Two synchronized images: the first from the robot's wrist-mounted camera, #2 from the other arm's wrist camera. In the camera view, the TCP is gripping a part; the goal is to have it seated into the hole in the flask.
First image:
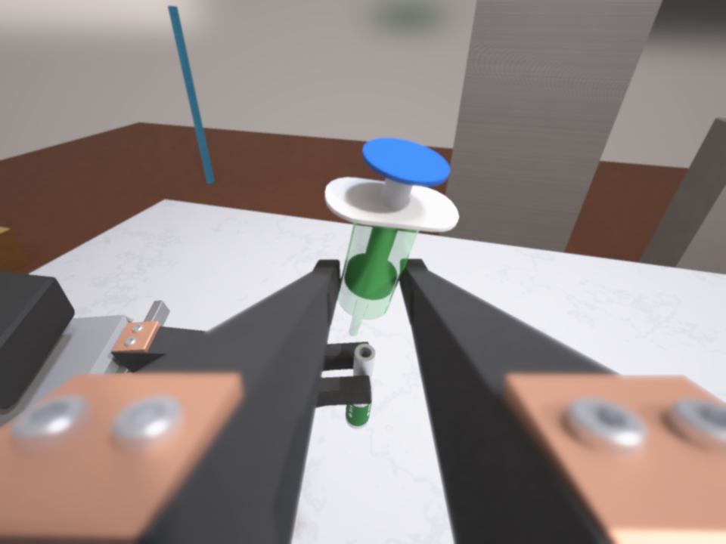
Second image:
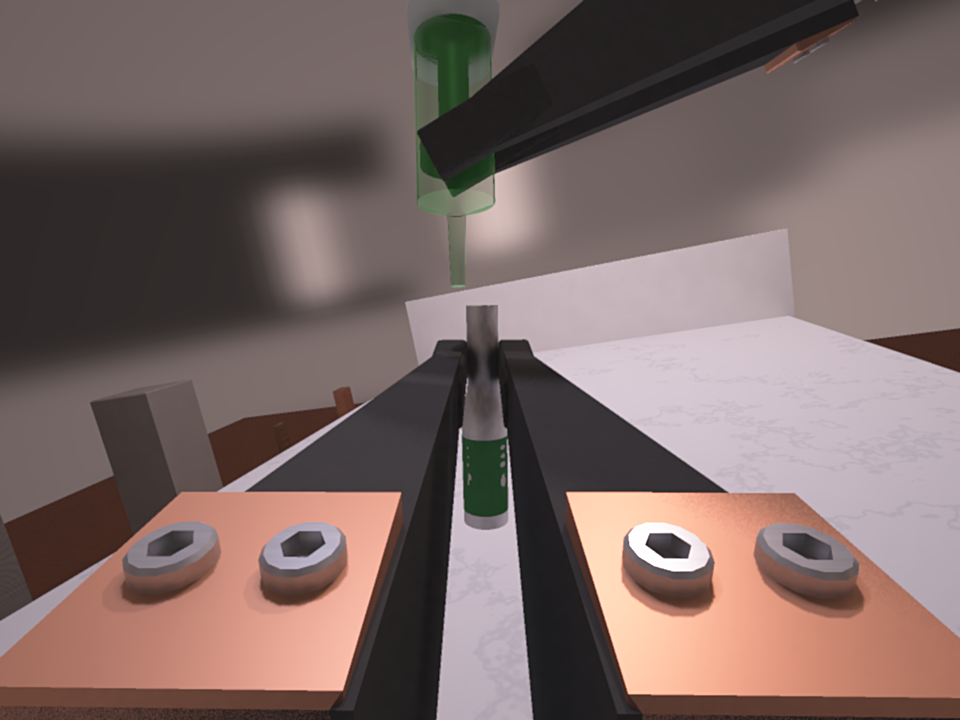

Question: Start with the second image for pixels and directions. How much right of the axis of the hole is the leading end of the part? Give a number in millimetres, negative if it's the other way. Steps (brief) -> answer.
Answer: Tip at (458, 286), hole at (481, 305)
Gap along the axis ≈ 5.5 mm
Pushed straight in, it lands at (458, 306)
Its miss has a component of 23.0 px left
Scale that way ≈ 3.51 px/mm
Offset = 23.0 / 3.51 = 6.6 mm
So: -6.6
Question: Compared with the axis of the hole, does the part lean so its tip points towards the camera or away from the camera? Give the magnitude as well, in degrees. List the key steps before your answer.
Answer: Tip at (458, 286)
50 mm back along its center line: (453, 107)
If it were straight, that would be at (453, 95)
The difference has a component of 10.5 px away from the camera
At about 1.53 px/mm, that's 10.5 / 1.53 = 6.9 mm
Its back end leans asin(6.9 / 50) = 8° that way, so its tip points towards the camera
So: Towards, 8 deg
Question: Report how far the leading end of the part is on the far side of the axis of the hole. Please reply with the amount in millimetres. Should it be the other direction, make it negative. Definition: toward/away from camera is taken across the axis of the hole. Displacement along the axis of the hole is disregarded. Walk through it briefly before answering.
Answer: The second image: tip at (458, 286), hole at (481, 305)
The first image: tip at (353, 332), hole at (365, 352)
Let g be the gap along the axis, d the offset away from the second image's camera, and s the offset to the right in the second image
s ≈ -6.5 mm
In the second image it looks 5.4 mm out along the axis: 1.0 g + 0.01 d = 5.4
In the first image it looks -6.6 mm across the axis (right is positive): 0.99 d + 0.14 s = -6.6
Solving: g = 5.5 mm, d = -5.7 mm
So: -5.7
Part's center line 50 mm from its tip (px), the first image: (378, 248)
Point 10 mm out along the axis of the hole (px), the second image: (481, 270)
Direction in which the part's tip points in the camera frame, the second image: [0.02, 1.00, -0.02]
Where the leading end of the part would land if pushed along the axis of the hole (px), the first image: (352, 340)
